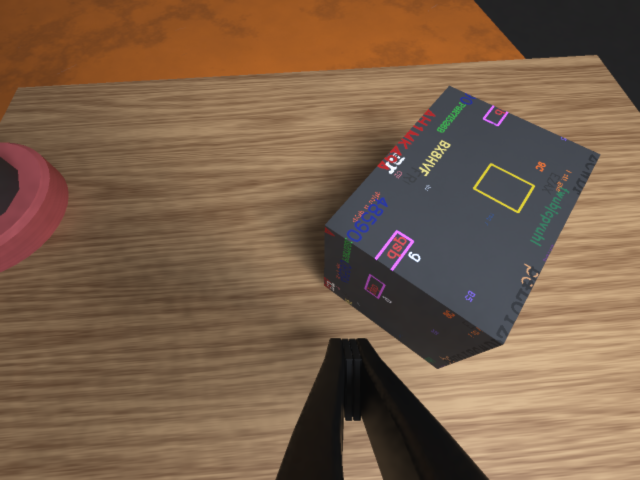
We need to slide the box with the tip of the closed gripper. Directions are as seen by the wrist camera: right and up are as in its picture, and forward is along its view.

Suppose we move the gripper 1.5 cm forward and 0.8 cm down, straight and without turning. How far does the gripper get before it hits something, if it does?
All the way

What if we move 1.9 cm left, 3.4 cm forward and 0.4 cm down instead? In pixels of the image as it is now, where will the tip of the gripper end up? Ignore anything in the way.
(302, 345)

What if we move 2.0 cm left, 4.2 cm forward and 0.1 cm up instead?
(302, 330)
